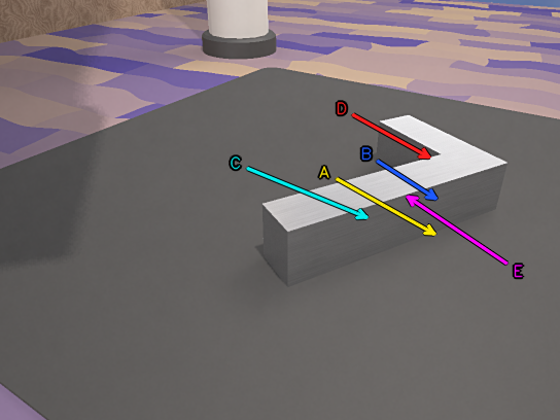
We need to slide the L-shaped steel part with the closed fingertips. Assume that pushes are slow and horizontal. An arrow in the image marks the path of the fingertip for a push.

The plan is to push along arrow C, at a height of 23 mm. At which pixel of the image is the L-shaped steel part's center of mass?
(402, 189)

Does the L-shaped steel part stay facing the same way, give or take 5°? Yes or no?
No
